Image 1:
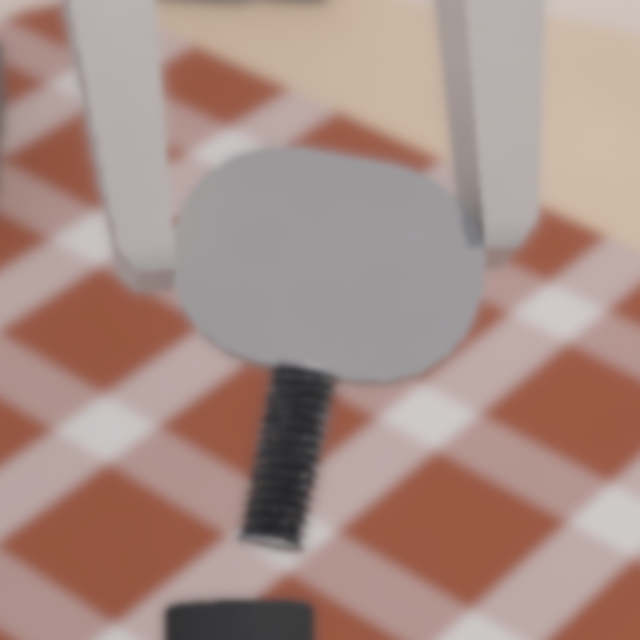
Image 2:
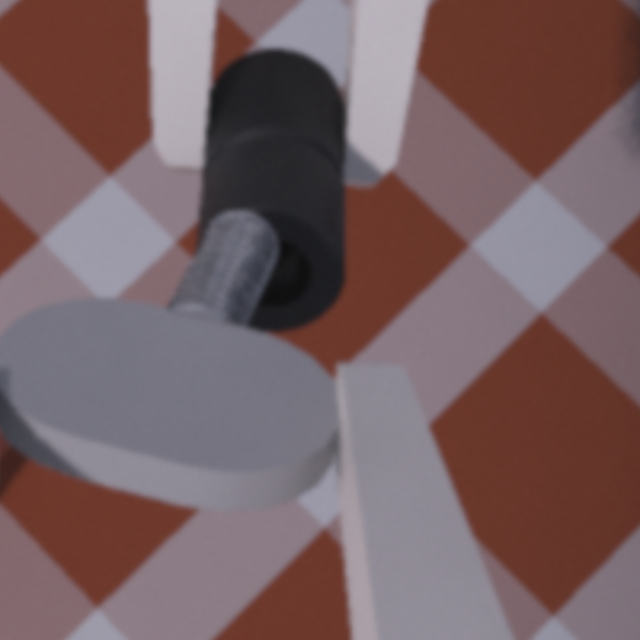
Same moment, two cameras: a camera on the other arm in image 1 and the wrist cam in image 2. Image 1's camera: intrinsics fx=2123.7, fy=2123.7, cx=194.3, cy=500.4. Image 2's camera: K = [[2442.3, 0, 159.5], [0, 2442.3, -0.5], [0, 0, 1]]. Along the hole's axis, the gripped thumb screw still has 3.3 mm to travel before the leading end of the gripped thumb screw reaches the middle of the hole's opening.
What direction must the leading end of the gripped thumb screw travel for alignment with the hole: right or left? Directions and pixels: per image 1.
Left
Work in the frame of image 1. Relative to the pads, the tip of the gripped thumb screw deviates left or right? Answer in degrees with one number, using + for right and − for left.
-16
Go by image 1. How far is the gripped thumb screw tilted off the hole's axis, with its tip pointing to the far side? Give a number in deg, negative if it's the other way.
+1
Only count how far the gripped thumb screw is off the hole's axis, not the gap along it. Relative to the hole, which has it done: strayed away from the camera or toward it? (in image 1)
toward
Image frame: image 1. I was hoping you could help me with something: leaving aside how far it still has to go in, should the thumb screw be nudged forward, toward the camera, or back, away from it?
back
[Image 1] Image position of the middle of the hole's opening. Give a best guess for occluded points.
[238, 603]
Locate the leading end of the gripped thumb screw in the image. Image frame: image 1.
[269, 547]
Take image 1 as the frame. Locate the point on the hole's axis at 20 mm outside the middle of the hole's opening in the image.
[233, 310]
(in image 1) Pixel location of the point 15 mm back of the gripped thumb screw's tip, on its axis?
[314, 325]
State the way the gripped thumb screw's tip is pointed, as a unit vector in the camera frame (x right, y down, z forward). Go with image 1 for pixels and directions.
[-0.20, 0.98, -0.08]
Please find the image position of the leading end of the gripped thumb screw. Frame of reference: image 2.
[243, 242]
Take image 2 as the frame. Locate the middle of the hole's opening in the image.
[270, 273]
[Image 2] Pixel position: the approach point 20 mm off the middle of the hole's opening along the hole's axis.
[264, 457]
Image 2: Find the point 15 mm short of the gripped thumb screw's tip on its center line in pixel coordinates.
[181, 365]
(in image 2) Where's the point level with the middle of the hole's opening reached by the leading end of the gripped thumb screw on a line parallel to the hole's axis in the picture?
[244, 215]
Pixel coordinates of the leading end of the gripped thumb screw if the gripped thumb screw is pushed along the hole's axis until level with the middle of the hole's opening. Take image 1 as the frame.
[270, 598]
